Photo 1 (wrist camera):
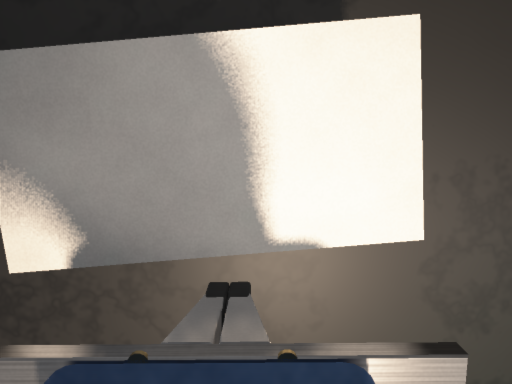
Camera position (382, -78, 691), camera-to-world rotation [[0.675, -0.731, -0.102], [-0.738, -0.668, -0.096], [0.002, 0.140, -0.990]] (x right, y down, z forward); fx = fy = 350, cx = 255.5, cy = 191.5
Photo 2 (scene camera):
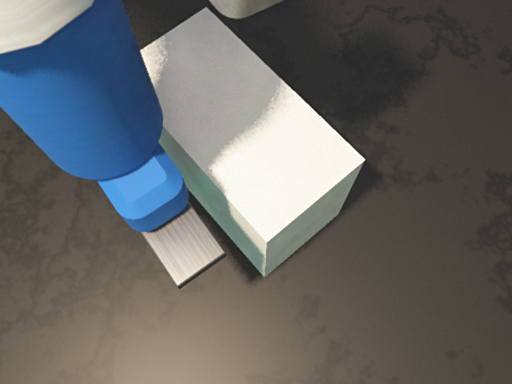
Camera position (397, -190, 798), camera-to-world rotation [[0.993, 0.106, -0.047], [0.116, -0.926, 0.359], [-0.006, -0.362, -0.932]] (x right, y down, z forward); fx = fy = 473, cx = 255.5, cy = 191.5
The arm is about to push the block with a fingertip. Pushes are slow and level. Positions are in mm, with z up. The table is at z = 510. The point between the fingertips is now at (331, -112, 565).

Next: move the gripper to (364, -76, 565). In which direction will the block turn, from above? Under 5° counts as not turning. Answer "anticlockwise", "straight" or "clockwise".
straight

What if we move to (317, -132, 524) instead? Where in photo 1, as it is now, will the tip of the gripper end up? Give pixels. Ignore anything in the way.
(246, 309)

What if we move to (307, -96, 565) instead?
(156, 320)

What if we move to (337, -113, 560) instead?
(242, 288)

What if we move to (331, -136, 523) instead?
(272, 295)

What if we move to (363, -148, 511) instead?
(326, 258)

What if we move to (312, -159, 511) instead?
(277, 336)

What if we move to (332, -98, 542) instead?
(211, 257)
